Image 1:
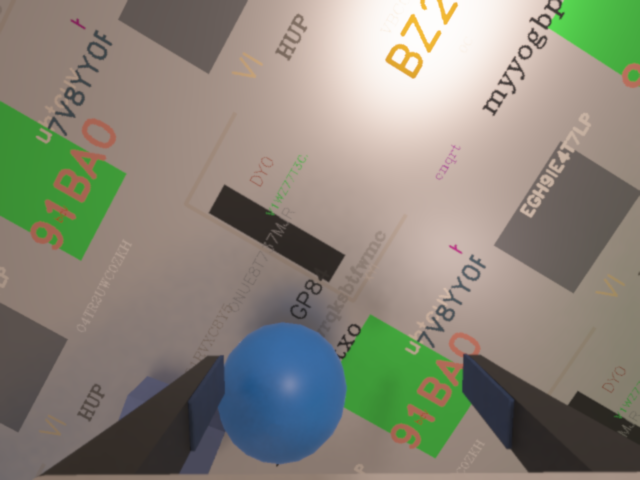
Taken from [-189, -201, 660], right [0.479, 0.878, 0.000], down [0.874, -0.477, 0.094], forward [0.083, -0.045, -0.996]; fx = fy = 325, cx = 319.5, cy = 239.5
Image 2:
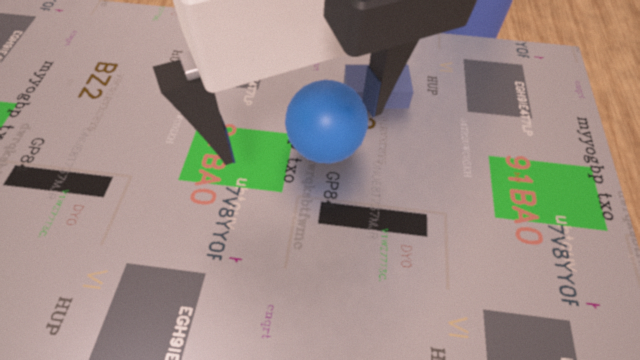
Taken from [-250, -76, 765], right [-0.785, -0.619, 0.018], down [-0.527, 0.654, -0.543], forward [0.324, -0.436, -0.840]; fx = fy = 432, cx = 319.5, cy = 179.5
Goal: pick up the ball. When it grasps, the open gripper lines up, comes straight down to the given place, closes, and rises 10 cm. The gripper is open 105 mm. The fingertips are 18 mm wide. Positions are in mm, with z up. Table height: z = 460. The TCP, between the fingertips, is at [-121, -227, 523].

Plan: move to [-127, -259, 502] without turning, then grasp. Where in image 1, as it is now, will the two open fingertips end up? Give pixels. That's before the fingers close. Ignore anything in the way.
[175, 371] and [382, 370]

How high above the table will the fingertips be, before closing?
42 mm

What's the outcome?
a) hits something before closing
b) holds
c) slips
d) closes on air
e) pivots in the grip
b

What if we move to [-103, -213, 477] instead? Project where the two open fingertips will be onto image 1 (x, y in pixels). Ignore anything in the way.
[282, 349] and [462, 348]

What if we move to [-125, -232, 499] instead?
[224, 348] and [428, 347]

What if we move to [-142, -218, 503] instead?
[230, 309] and [442, 308]

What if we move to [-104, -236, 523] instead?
[225, 414] and [460, 413]

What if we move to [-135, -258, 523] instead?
[148, 379] and [385, 378]

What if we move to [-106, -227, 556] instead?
[217, 458] and [523, 456]

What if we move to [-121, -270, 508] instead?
[157, 399] and [370, 398]

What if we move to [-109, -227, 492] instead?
[251, 362] and [446, 361]
